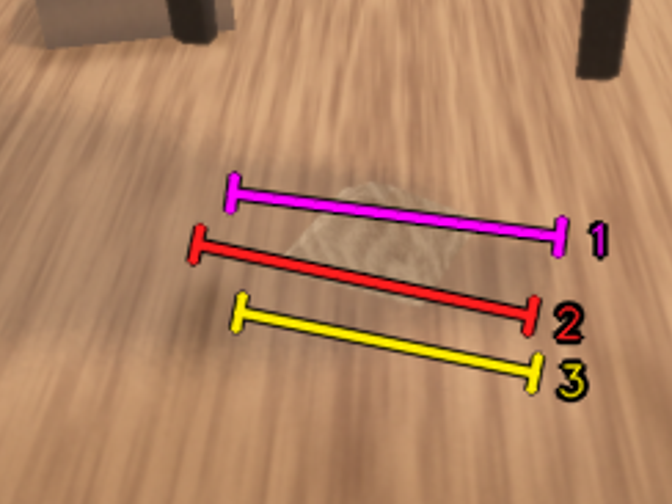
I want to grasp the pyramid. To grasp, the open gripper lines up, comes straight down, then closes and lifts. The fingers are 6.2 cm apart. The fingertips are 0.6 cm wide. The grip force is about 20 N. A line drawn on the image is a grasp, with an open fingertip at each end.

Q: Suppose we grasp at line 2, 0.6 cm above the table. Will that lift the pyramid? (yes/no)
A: no
